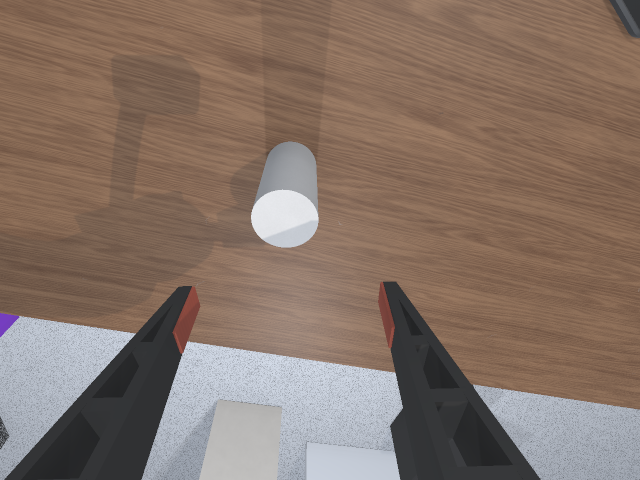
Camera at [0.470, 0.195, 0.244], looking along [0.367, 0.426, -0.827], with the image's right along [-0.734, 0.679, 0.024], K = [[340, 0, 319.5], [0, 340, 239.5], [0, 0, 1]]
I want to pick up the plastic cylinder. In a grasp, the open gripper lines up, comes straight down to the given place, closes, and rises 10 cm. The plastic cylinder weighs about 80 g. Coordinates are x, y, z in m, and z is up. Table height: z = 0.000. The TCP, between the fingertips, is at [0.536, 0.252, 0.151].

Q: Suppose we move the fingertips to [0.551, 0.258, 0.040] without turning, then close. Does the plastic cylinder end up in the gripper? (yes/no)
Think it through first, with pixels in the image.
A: Open fingertips: [236, 195] and [337, 193]
Their height above the table: 0.040 m
Way in: clear.
The fingers overlap it by 0.039 m from their tips.
Width at the pads: 0.037 m
Once gripped, the pads press on it head-on.
Weight: about 80 g
Center of mass: [288, 189], 0.004 m horizontally from the middle of where it's gripped
The pads can hold that.
Answer: yes

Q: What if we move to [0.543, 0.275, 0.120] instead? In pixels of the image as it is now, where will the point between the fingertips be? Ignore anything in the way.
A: [314, 281]

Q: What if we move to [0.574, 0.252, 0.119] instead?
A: [237, 289]

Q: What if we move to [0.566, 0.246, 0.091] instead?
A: [247, 239]

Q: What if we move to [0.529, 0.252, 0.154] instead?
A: [301, 289]
